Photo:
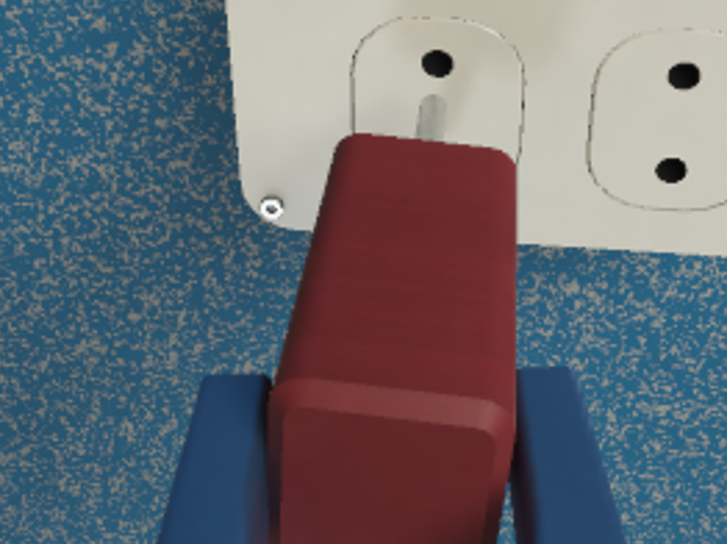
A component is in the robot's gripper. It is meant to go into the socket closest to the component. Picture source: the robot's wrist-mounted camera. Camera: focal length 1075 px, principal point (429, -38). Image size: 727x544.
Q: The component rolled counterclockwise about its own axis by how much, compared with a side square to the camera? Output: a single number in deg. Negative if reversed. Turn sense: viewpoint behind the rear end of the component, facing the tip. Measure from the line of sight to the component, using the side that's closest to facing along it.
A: 1
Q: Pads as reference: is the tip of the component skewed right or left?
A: right
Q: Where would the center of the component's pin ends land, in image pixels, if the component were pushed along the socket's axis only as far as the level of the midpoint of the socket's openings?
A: (432, 123)
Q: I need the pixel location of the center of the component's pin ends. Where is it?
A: (428, 152)
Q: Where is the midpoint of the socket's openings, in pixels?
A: (436, 111)
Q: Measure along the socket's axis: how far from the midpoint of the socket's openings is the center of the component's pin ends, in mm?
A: 8.3 mm
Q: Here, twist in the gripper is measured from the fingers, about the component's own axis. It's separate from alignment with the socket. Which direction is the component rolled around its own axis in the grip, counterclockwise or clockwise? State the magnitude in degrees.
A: clockwise, 4°
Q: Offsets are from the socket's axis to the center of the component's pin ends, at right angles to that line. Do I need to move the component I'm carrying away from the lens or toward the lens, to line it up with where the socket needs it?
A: I need to move it toward the lens.
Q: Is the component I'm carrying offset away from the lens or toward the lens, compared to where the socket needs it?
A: It's offset away from the lens.
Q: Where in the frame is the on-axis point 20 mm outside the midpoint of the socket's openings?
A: (427, 185)
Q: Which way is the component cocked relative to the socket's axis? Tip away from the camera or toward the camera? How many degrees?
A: 0°
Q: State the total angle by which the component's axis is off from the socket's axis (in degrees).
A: 0°
